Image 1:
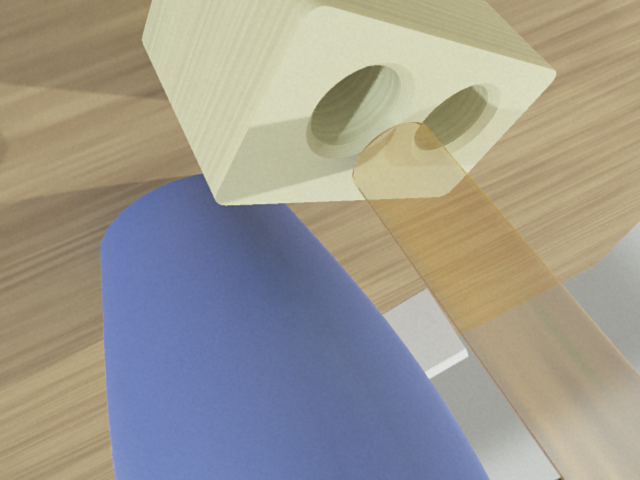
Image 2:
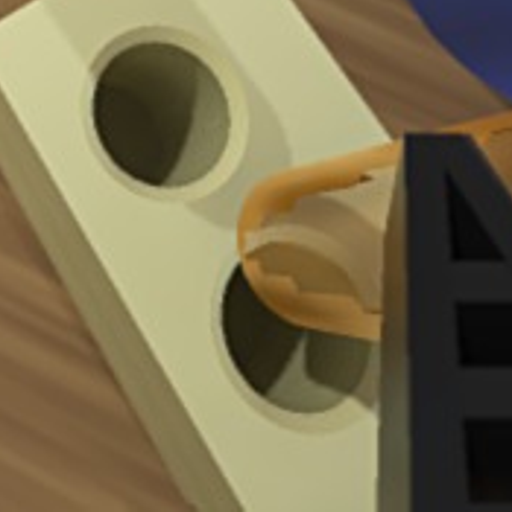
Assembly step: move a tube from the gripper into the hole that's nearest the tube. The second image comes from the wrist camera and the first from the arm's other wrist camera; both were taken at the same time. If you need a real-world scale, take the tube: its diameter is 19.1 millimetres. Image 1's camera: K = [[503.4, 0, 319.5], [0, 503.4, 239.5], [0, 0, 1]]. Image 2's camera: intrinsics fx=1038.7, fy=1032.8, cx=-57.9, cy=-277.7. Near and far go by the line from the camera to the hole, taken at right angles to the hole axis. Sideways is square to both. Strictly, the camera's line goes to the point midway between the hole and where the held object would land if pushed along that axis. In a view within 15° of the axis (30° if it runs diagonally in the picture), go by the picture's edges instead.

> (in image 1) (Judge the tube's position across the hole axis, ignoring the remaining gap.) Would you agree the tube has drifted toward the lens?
No

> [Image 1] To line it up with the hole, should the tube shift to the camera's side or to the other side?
the camera's side

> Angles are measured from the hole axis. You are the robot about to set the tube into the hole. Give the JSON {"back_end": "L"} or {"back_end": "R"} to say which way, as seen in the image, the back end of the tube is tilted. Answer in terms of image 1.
{"back_end": "R"}

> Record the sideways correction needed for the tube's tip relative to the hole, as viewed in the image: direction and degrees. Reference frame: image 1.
Right, 2°

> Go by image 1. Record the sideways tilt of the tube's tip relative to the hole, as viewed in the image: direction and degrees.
Left, 2°
